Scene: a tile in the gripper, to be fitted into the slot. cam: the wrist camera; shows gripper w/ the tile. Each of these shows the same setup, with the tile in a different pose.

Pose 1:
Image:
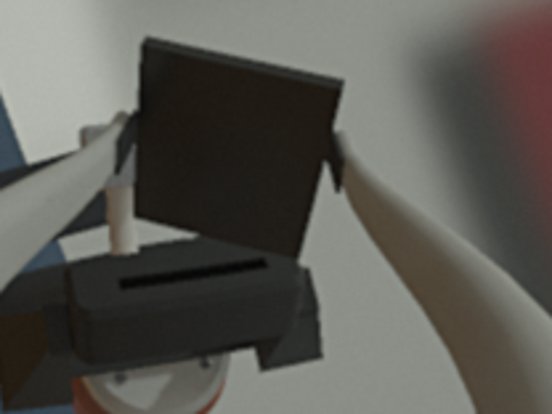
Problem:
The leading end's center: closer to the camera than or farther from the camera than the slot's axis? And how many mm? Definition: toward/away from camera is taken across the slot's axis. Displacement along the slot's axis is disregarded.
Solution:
16.1 mm closer

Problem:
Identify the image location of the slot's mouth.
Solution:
[194, 273]

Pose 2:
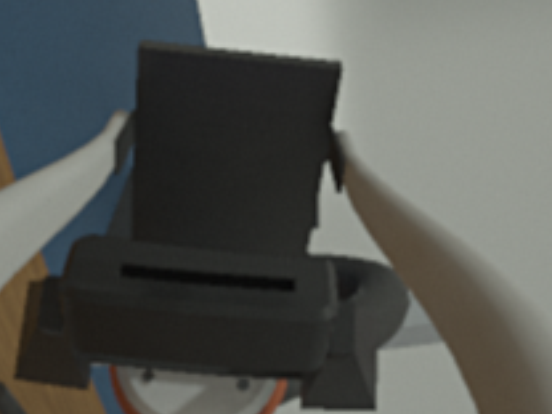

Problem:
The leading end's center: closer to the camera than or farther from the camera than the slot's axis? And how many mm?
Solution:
1.6 mm farther

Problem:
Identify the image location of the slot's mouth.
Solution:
[207, 277]

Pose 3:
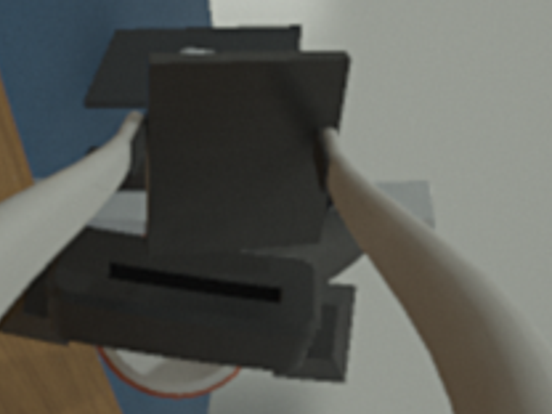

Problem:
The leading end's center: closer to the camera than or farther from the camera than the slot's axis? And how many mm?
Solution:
5.9 mm farther

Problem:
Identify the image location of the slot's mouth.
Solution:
[194, 283]

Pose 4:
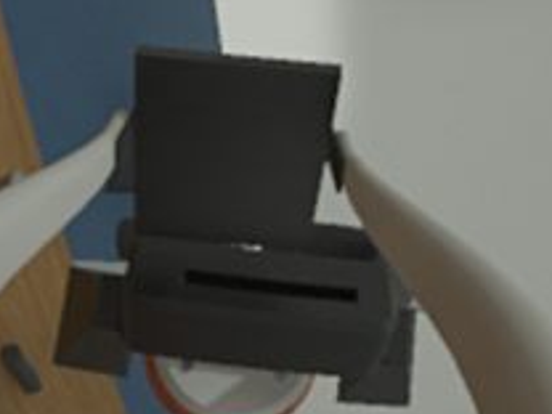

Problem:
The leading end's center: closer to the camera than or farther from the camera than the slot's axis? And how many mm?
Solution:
4.5 mm farther

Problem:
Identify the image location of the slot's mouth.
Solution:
[271, 286]
